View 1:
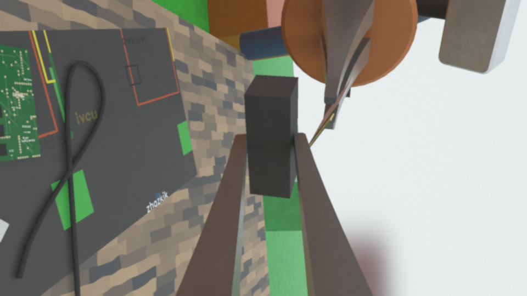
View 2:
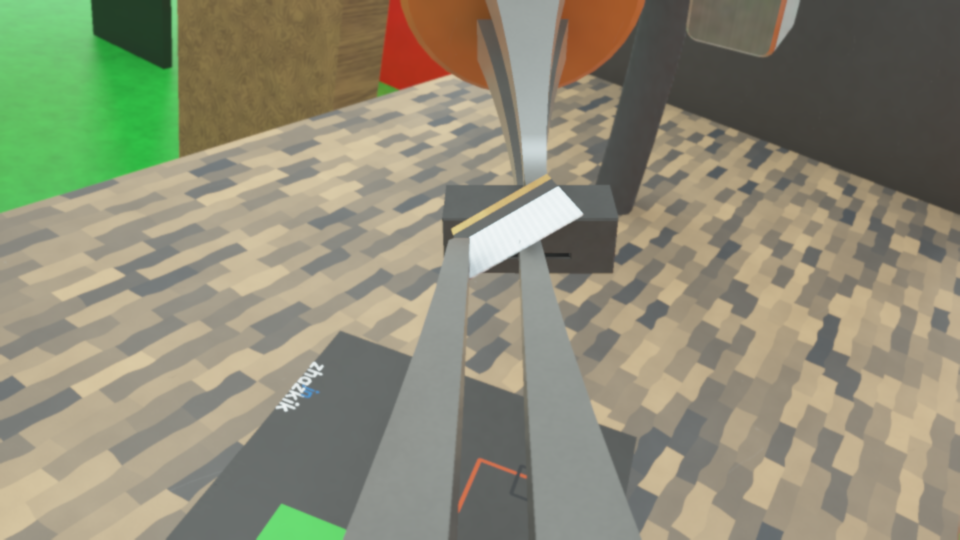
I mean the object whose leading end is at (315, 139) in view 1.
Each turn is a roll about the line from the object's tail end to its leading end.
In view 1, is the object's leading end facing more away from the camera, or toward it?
toward

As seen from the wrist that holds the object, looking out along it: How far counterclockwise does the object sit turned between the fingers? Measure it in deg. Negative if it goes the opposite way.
29
